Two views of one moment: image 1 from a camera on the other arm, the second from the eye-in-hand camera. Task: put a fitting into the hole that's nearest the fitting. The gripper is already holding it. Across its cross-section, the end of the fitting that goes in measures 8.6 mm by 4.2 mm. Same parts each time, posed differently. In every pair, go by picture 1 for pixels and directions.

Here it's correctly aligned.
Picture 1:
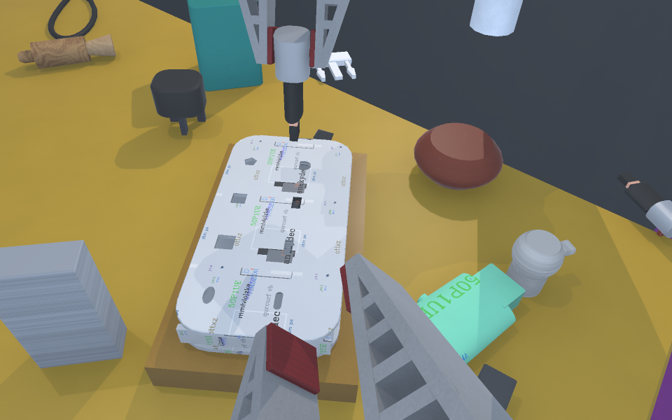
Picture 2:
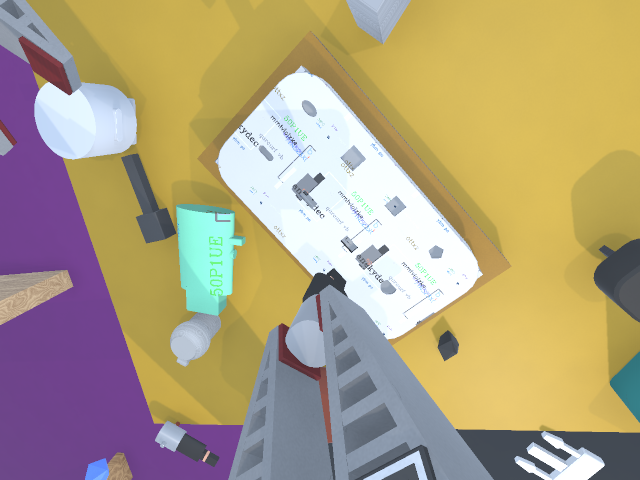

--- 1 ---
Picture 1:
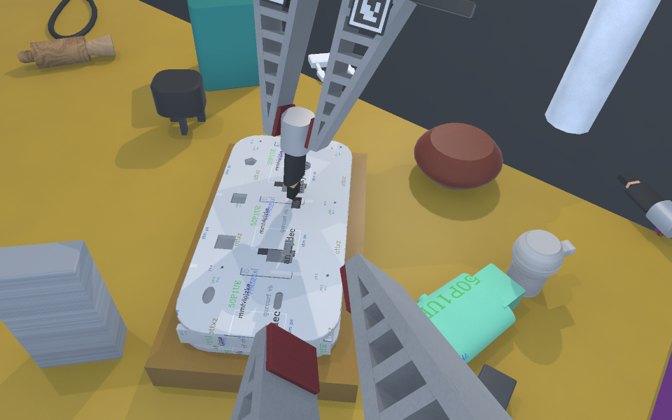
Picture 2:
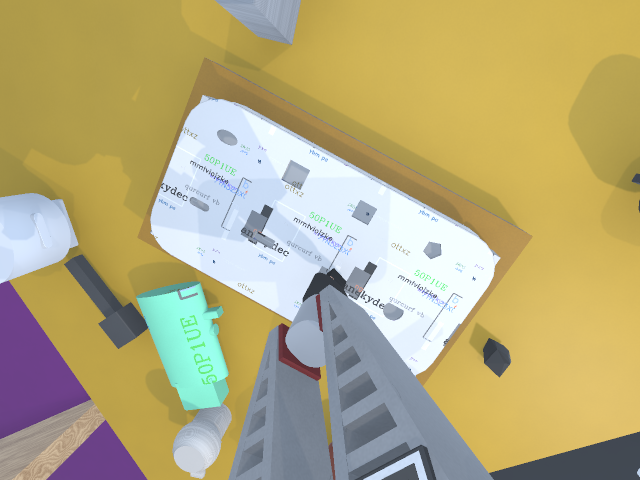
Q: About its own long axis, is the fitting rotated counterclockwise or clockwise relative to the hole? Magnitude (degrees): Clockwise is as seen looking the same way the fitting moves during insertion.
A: Clockwise, 20°
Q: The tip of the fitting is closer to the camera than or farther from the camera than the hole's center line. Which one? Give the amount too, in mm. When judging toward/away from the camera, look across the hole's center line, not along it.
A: Farther, 3.9 mm
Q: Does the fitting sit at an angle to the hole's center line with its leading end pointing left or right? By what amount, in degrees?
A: Left, 4°
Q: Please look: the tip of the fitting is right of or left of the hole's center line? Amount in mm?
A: Left, 1.8 mm
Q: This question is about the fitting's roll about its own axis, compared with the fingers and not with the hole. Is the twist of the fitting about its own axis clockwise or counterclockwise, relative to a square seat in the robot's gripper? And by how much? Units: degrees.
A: 0°
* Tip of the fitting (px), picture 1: [293, 194]
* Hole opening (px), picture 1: [296, 202]

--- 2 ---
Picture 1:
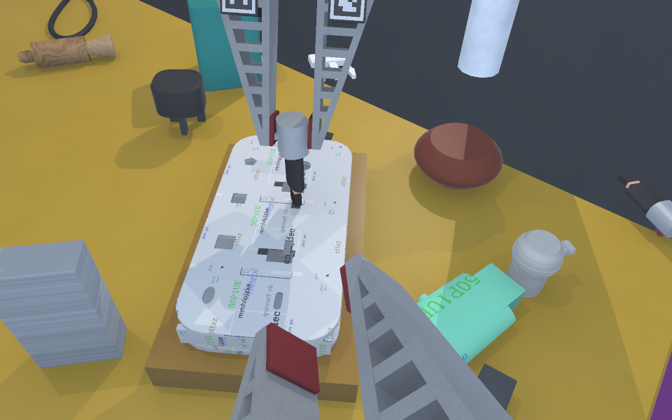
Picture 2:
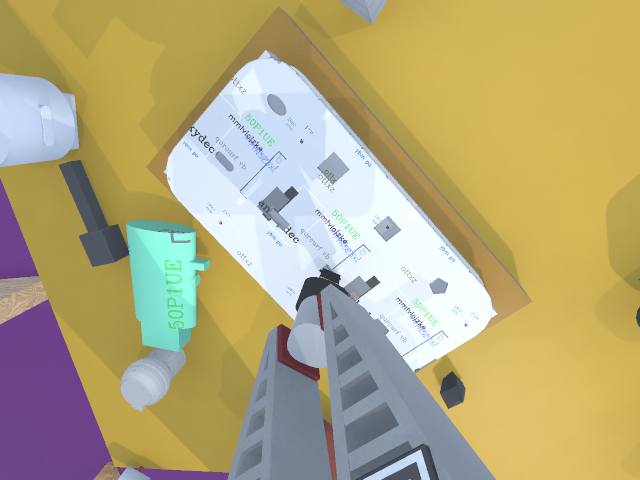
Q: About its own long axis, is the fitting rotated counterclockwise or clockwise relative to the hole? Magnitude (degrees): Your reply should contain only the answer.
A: Counterclockwise, 24°
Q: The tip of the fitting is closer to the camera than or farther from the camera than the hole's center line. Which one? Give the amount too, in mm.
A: Farther, 0.1 mm
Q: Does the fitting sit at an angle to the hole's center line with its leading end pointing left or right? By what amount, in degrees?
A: Right, 1°
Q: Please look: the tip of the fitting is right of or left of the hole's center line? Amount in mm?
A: Left, 0.1 mm
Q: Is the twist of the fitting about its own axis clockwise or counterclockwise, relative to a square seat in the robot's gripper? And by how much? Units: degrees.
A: Counterclockwise, 24°
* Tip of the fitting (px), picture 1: [296, 202]
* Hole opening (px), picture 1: [296, 202]

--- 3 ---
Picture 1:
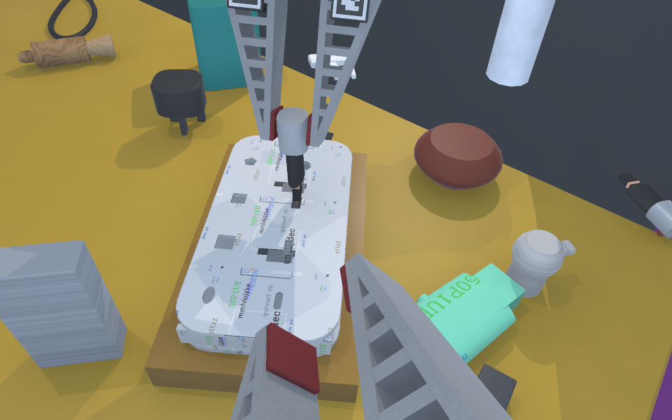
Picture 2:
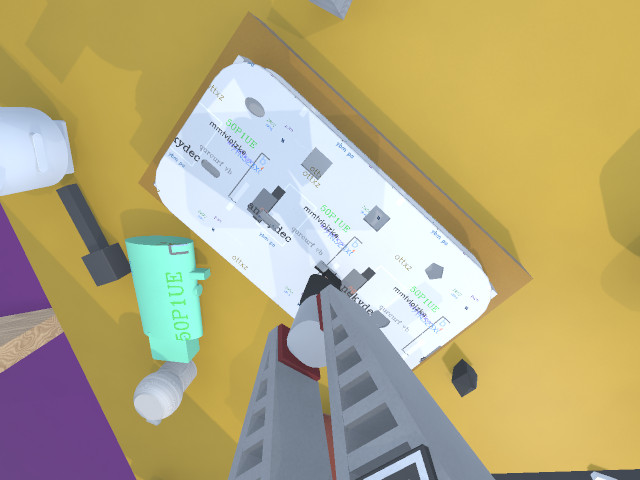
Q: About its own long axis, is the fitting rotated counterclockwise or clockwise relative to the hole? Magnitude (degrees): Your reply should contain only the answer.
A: Clockwise, 2°
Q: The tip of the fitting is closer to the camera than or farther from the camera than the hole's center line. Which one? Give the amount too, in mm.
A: Farther, 4.2 mm
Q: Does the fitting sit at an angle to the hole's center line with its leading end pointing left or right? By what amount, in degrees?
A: Right, 2°
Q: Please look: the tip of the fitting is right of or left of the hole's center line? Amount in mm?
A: Right, 0.7 mm
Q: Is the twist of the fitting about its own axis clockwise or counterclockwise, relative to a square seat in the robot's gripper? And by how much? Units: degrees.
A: Counterclockwise, 4°
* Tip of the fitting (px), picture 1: [297, 196]
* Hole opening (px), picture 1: [296, 202]
